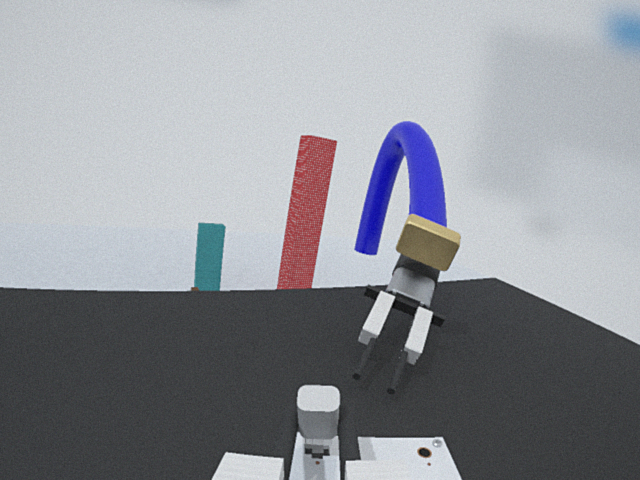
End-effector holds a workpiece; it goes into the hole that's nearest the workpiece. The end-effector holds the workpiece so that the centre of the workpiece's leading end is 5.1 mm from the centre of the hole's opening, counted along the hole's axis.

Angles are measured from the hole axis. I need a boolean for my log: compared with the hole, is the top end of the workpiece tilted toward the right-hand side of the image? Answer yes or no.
no

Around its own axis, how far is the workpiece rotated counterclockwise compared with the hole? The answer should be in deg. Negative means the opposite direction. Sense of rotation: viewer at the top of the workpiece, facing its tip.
-2.5

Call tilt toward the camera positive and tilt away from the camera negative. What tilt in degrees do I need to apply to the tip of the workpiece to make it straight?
+17.4°
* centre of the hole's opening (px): (316, 449)
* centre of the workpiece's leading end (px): (318, 443)
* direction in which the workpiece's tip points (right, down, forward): [-0.01, 0.87, 0.50]
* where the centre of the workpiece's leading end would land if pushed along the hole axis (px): (316, 449)
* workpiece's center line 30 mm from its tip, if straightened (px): (330, 395)
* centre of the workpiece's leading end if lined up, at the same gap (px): (318, 443)
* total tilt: 18.4°
